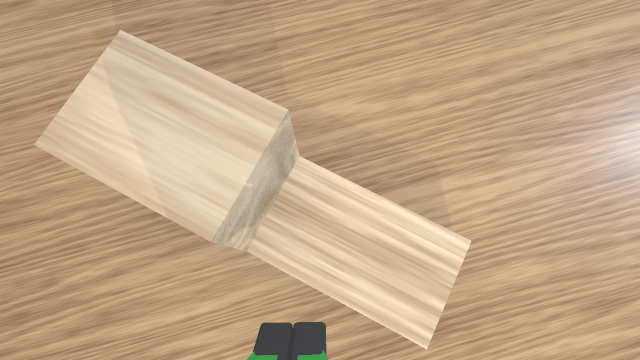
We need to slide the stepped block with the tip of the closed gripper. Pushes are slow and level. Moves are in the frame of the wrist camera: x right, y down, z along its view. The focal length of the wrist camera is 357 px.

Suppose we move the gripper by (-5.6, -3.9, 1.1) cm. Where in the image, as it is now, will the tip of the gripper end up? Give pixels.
(118, 196)

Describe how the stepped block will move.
It slides along with almost no turn.

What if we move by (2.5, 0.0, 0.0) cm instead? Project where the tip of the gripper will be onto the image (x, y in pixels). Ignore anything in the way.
(380, 337)
